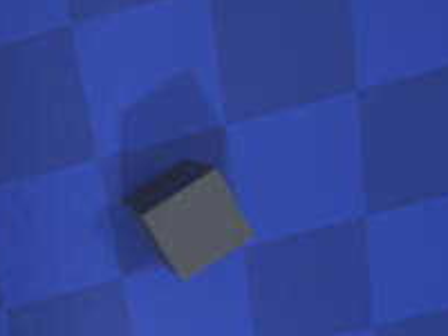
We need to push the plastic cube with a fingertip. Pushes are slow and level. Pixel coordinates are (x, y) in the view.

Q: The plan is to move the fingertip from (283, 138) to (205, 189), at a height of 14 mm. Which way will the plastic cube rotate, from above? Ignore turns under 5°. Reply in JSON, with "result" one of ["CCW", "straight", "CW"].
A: {"result": "CCW"}
